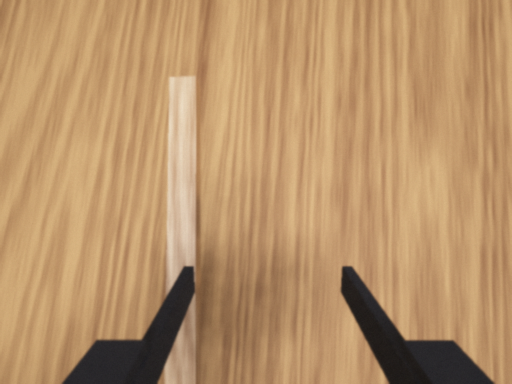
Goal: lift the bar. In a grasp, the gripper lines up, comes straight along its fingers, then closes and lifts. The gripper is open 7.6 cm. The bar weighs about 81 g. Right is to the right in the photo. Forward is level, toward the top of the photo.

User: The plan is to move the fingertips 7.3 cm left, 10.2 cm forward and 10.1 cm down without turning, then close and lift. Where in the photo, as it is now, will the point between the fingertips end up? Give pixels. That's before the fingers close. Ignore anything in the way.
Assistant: (184, 149)

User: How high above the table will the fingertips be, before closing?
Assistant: 1.0 cm

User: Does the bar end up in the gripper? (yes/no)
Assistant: yes

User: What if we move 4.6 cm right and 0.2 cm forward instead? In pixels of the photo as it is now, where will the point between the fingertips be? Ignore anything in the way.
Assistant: (355, 276)

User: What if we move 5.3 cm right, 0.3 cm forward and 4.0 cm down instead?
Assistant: (346, 265)

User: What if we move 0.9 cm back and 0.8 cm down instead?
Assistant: (267, 294)

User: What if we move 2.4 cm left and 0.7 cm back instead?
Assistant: (221, 293)

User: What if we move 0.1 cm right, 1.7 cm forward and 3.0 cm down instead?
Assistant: (268, 245)

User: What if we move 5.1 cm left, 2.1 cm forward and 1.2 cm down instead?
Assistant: (177, 238)

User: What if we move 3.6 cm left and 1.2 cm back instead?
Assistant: (197, 303)

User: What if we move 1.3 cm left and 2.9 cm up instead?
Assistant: (238, 288)
